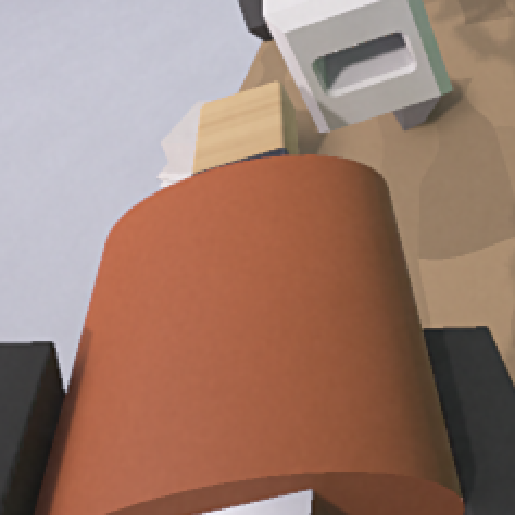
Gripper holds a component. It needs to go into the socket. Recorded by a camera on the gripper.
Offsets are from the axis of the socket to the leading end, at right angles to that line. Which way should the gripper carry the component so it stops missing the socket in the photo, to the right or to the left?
It should carry it to the right.
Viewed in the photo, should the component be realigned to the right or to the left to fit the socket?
Right
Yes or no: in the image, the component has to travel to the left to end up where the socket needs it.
No
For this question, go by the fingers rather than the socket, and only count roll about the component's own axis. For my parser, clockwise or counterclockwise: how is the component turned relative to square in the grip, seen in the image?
counterclockwise
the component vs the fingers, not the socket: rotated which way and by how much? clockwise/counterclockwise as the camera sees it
counterclockwise, 20°
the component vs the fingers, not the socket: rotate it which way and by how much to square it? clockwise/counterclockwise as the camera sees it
clockwise, 20°
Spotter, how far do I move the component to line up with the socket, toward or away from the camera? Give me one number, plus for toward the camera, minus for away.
+4.6 mm
